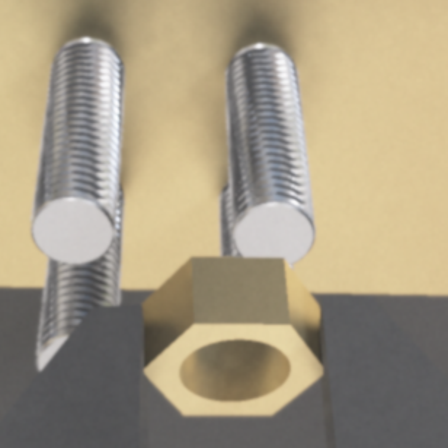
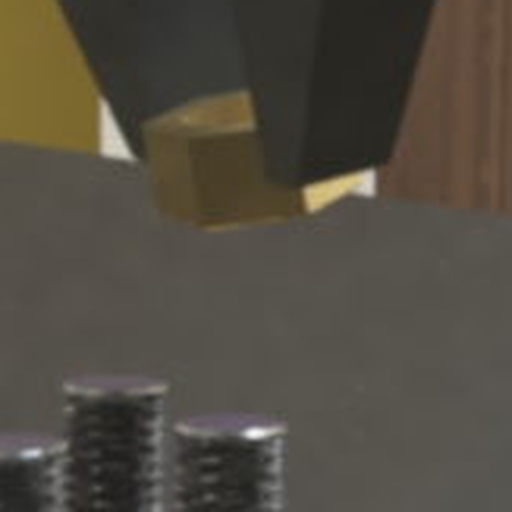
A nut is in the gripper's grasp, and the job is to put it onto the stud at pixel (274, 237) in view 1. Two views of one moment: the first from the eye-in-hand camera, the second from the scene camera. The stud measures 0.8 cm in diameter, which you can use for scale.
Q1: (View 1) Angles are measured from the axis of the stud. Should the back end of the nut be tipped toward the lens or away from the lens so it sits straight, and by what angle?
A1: Toward the lens, 13°

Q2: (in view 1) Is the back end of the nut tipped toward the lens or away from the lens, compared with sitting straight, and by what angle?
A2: Away from the lens, 13°

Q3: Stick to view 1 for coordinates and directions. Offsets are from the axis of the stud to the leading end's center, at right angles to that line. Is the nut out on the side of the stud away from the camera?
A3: No

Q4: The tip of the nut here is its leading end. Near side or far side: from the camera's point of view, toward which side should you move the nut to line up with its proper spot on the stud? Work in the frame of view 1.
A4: Far side

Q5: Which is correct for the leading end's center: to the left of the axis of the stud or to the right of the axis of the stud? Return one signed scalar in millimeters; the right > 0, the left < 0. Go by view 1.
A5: -4.1

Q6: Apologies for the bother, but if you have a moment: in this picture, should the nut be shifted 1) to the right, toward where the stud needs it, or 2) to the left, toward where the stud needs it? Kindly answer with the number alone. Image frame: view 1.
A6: 1
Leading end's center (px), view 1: (230, 302)
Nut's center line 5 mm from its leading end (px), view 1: (233, 352)
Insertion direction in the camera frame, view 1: [-0.05, -0.62, 0.78]
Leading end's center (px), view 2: (261, 201)
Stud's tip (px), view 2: (230, 423)
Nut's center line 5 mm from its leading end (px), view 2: (249, 134)
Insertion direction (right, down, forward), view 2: [-0.03, 1.00, 0.07]
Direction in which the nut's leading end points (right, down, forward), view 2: [0.13, 0.96, 0.24]
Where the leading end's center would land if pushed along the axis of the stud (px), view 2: (256, 407)
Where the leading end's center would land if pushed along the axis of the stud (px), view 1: (226, 195)

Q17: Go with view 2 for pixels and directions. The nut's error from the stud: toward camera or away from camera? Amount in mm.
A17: Away from camera, 6.2 mm.

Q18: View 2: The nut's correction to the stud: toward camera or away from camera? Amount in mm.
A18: Toward camera, 6.2 mm.
